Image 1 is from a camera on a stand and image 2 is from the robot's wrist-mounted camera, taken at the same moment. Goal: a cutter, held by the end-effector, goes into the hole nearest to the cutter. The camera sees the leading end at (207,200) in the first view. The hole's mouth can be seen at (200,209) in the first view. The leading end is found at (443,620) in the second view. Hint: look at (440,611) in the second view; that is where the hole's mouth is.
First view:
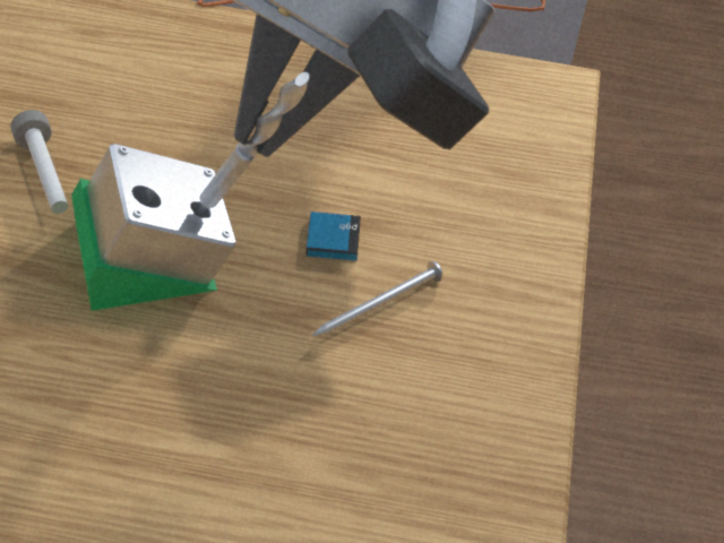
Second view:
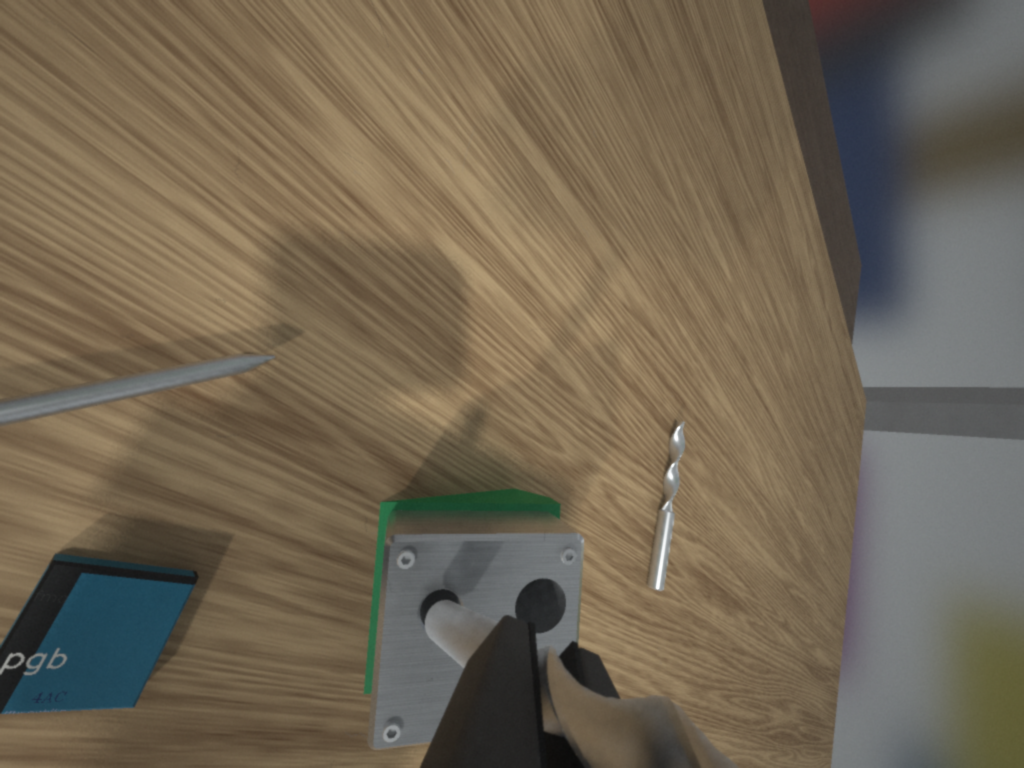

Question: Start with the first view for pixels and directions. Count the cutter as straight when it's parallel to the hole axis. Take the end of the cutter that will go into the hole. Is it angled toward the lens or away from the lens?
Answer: Away from the lens
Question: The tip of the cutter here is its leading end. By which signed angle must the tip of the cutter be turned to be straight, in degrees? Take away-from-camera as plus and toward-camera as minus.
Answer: -18°
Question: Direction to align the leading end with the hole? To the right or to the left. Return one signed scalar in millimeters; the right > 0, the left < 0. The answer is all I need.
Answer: -0.5
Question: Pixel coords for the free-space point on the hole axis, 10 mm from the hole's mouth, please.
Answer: (210,194)
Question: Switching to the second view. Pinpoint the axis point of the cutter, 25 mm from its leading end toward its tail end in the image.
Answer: (474,640)
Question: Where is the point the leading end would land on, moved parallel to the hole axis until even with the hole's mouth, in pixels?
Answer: (440,608)
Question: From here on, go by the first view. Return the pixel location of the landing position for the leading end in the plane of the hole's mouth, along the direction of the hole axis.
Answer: (201,210)
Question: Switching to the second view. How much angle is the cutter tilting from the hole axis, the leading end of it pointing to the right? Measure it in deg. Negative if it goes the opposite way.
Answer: -11
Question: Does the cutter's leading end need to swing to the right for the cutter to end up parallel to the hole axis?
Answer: Yes
